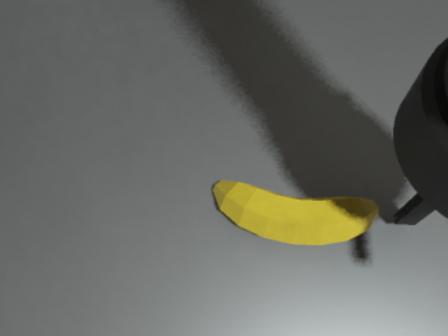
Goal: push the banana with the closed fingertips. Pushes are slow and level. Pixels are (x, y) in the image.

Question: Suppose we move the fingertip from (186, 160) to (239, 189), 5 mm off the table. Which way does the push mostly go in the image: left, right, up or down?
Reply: right

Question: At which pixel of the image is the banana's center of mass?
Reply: (294, 213)

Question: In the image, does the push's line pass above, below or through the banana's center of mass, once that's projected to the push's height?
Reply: Through it

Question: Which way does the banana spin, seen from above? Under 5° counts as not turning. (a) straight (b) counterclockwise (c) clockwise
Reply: a
